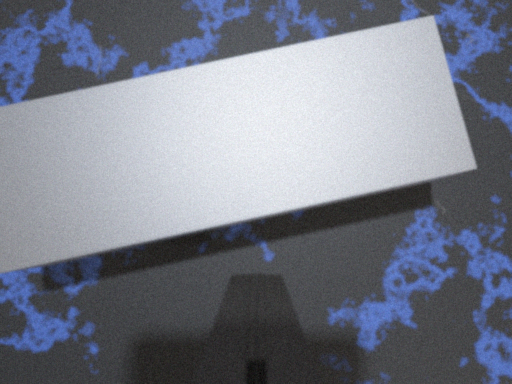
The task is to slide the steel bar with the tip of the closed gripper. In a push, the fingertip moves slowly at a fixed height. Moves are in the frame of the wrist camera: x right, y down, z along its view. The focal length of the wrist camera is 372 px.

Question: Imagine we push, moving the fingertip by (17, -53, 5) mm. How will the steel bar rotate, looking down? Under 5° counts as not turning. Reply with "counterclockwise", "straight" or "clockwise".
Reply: counterclockwise
